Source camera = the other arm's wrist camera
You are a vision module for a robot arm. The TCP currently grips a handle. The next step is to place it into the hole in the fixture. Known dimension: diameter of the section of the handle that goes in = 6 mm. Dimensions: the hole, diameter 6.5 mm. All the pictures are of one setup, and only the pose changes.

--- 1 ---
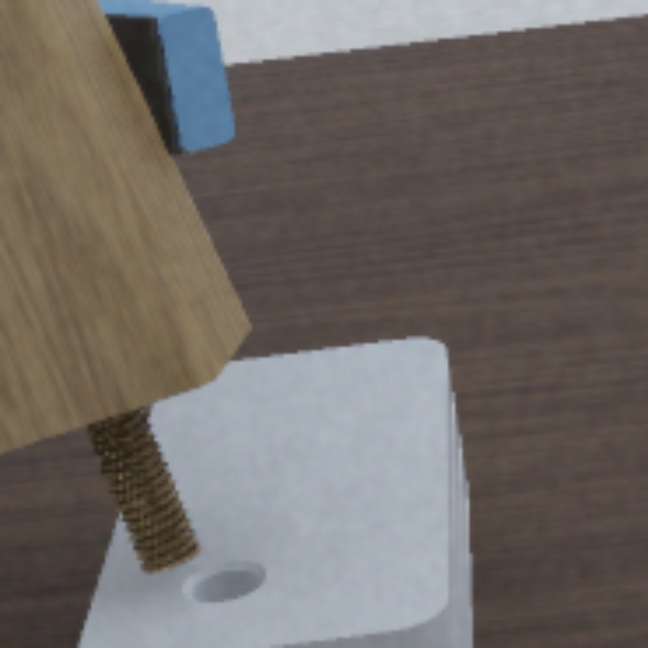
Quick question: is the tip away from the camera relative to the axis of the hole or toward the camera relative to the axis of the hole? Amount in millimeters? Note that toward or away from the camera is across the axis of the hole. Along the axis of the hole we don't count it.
away, 2.1 mm
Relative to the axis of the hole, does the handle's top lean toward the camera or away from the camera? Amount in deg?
away, 13 degrees
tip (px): (172, 560)
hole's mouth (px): (224, 581)

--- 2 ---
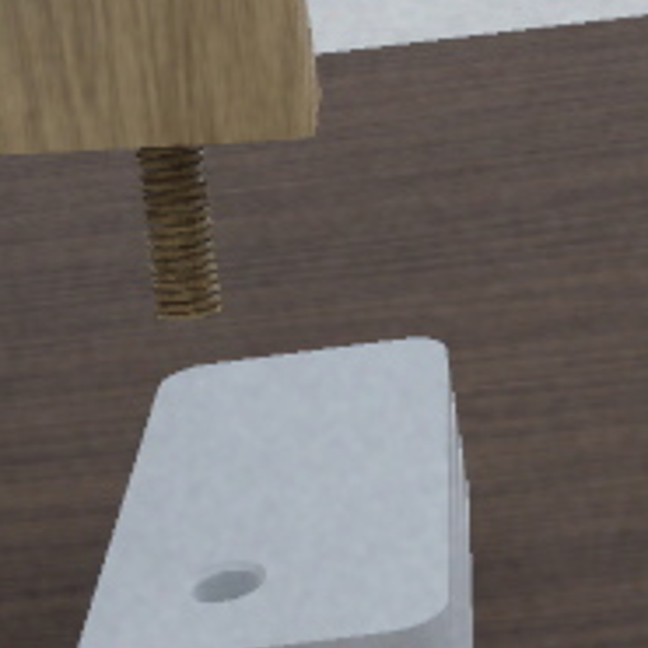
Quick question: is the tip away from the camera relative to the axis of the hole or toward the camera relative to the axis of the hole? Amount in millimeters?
away, 1.4 mm
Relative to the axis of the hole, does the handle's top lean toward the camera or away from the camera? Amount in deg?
away, 5 degrees
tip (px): (188, 312)
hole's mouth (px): (224, 581)

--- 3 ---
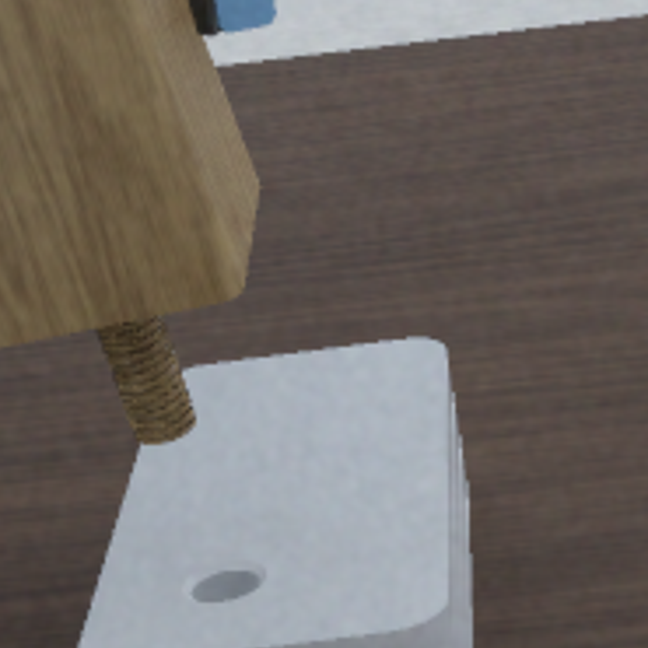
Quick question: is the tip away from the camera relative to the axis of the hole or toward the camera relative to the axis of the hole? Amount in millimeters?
away, 3.3 mm
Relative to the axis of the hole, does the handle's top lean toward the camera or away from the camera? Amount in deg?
toward, 4 degrees
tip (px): (166, 429)
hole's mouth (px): (224, 581)

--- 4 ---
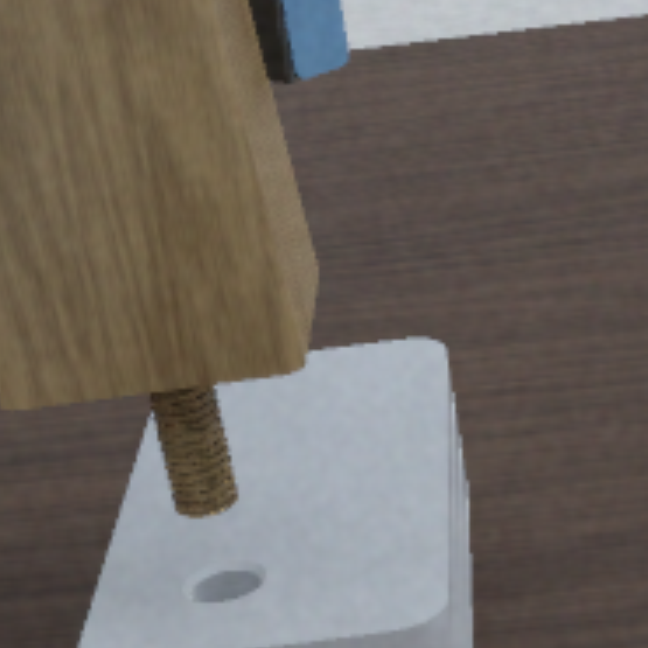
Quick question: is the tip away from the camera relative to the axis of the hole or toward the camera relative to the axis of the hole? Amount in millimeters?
0.0 mm
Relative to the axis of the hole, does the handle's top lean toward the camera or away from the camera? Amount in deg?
0 degrees
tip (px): (207, 503)
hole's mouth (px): (224, 581)

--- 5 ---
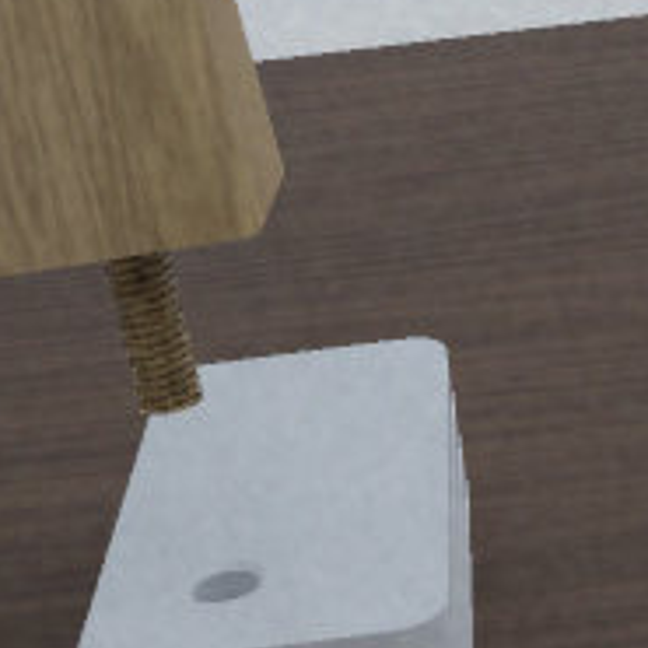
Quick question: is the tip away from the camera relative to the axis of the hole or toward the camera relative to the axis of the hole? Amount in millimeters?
away, 1.0 mm
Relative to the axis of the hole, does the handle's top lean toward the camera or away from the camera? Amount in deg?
away, 5 degrees
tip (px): (171, 404)
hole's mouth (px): (224, 581)

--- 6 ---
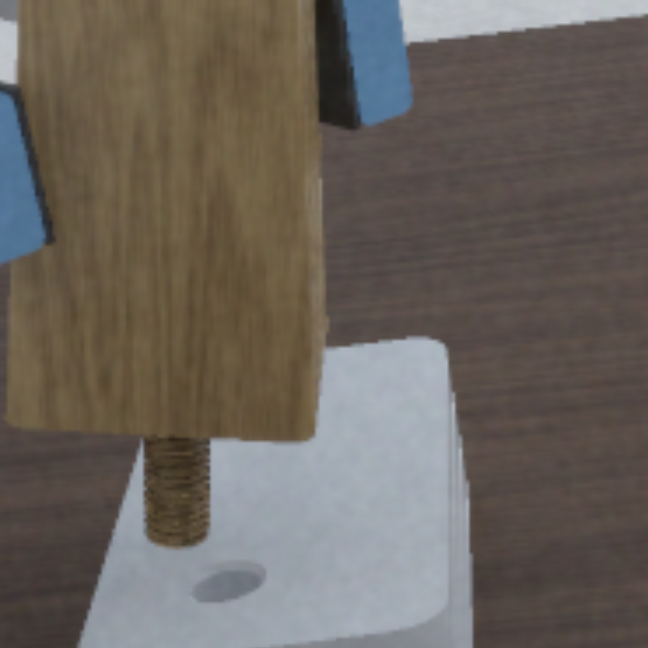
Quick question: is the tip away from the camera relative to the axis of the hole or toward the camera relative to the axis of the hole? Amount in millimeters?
away, 1.4 mm
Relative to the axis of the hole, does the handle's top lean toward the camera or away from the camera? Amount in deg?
toward, 5 degrees
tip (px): (177, 534)
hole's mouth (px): (224, 581)

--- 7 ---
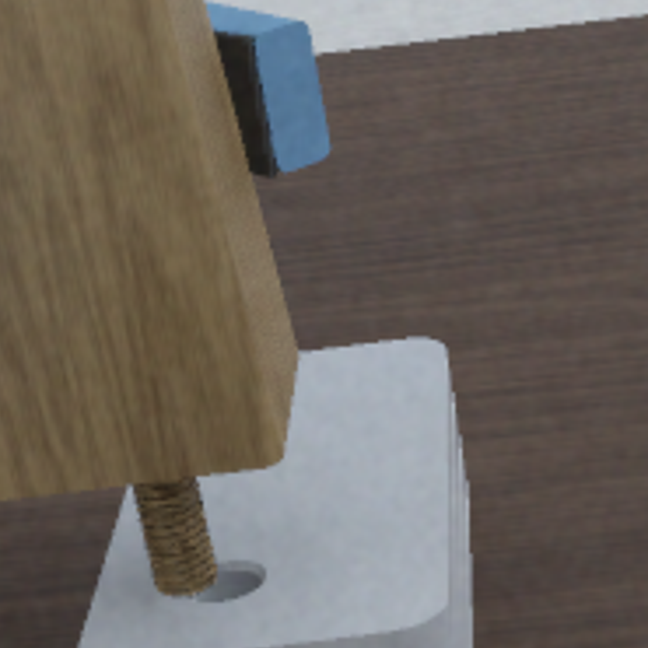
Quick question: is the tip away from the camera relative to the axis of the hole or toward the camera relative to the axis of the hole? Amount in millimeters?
away, 1.2 mm
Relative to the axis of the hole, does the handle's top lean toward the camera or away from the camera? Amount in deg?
toward, 1 degree
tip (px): (187, 581)
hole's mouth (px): (224, 581)

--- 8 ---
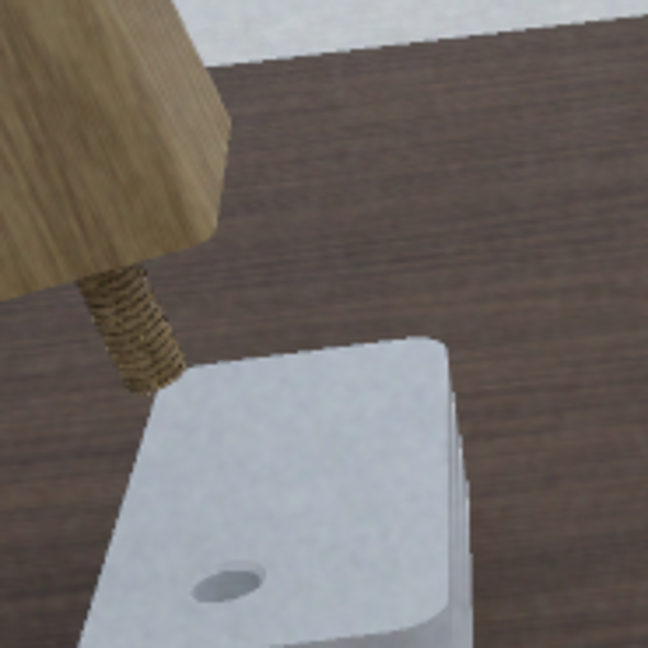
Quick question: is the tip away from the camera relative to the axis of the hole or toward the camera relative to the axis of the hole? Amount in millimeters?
away, 3.1 mm
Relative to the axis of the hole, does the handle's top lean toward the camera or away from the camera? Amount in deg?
toward, 5 degrees
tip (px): (156, 376)
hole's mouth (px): (224, 581)
